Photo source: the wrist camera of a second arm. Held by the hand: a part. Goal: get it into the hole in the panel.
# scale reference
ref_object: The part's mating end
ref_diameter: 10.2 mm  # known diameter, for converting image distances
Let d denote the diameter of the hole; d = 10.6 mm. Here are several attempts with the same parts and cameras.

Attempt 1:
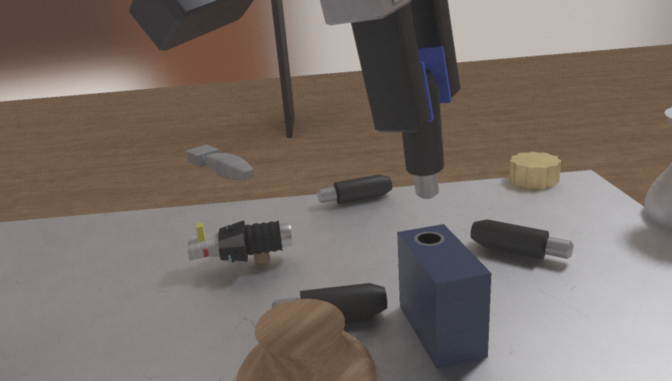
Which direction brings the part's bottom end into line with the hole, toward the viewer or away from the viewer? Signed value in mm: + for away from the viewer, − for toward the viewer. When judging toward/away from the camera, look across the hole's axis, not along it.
1.5
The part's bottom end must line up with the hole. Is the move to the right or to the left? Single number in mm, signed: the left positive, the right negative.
-0.6
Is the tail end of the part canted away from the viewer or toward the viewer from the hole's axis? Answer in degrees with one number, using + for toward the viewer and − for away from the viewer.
8
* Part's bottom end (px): (427, 194)

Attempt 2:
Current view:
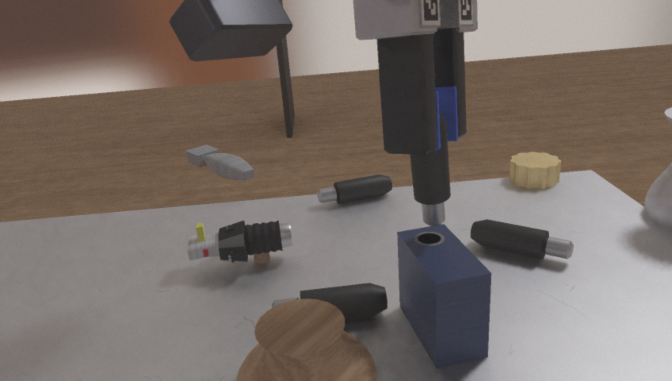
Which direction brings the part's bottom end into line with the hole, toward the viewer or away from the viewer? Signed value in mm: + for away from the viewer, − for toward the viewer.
-4.7
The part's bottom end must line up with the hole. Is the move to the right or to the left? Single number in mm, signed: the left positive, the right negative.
2.3
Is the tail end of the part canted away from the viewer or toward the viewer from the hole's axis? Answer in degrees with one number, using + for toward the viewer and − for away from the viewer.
6
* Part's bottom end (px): (434, 222)

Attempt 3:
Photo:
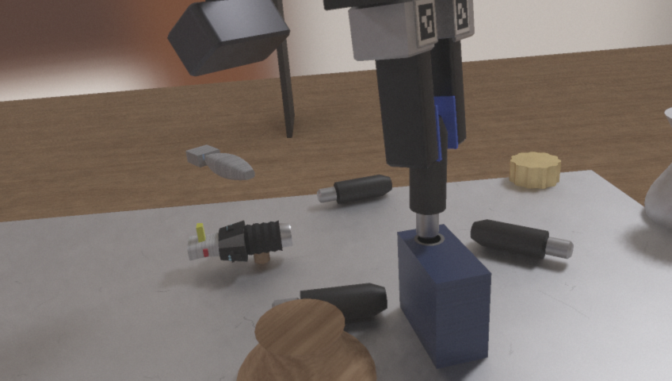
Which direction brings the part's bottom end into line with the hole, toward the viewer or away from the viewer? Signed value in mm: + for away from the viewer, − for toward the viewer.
-1.1
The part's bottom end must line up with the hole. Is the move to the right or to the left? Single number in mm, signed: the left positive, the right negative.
-0.8
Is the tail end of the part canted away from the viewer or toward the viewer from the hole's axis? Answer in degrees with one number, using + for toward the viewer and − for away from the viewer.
-1
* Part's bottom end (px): (427, 235)

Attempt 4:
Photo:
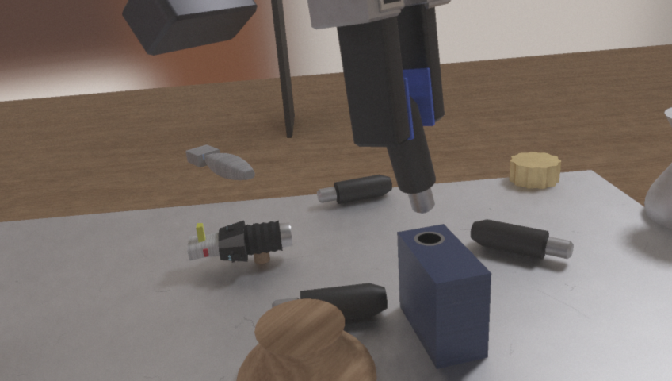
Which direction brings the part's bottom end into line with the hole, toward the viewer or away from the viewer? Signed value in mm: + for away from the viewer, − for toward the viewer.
4.1
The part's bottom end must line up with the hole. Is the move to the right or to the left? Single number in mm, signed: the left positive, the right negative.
-2.1
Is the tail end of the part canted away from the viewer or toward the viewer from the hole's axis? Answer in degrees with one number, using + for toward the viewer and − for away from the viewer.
12
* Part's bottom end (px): (424, 208)

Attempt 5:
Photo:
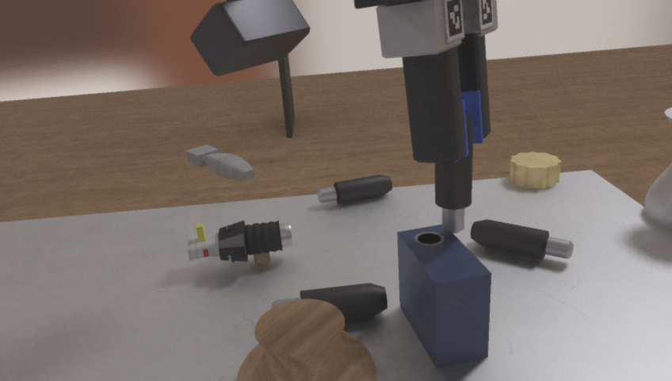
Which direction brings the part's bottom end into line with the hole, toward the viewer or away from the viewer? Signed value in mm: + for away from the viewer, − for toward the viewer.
-5.6
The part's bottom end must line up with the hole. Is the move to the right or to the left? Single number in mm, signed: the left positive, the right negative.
10.6
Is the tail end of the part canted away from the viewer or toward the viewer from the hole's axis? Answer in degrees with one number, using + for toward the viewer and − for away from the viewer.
0
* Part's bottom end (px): (452, 229)

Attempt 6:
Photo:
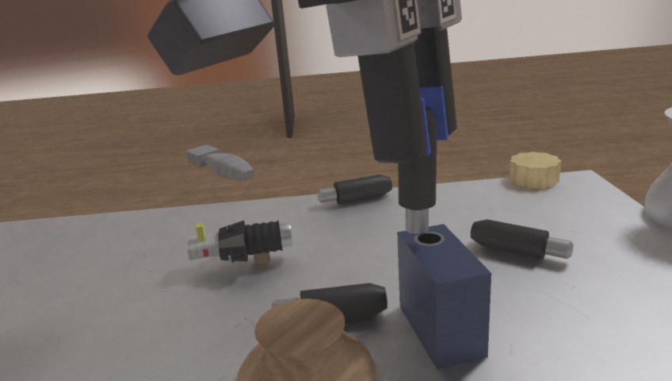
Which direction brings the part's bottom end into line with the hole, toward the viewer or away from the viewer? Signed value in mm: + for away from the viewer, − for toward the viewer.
4.7
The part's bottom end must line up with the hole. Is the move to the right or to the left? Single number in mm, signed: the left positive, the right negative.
-5.4
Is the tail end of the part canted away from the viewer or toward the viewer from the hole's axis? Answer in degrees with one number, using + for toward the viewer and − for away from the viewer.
-2
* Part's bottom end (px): (417, 231)

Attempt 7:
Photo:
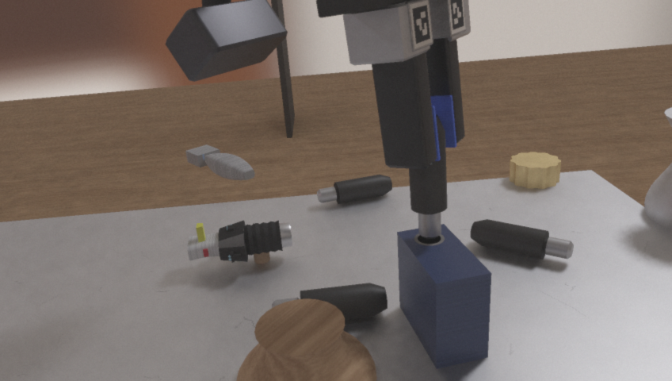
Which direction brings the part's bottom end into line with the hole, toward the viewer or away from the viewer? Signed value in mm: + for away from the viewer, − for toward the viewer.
-1.4
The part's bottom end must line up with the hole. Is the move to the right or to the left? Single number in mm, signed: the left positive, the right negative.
0.4
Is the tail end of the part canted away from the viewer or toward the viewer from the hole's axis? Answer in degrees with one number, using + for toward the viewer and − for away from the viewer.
-3
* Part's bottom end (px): (430, 235)

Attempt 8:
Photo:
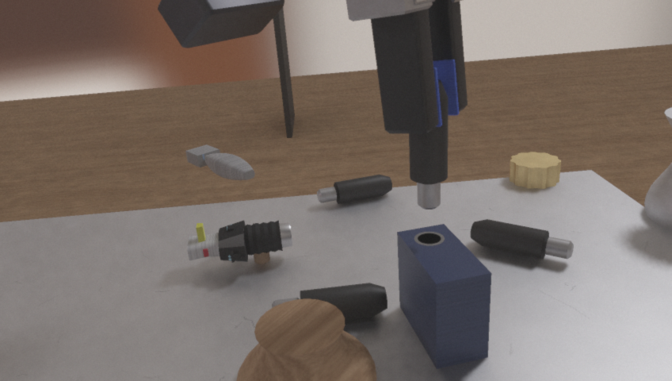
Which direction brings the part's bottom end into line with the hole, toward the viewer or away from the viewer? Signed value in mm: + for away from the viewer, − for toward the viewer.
0.0
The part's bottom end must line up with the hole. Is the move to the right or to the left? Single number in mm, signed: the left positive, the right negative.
0.0
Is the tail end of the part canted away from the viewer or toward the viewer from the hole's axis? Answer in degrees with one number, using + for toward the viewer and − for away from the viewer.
0
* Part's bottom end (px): (429, 206)
